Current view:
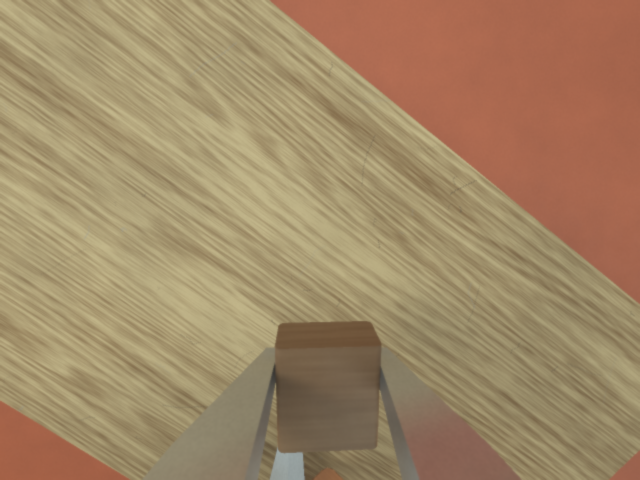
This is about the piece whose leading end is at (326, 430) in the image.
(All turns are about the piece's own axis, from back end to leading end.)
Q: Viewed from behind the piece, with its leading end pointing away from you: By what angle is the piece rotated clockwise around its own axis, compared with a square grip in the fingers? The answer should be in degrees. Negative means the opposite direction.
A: -3
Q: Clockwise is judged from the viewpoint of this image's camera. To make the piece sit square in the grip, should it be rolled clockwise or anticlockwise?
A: Clockwise
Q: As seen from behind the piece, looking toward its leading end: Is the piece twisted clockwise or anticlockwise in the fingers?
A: Anticlockwise
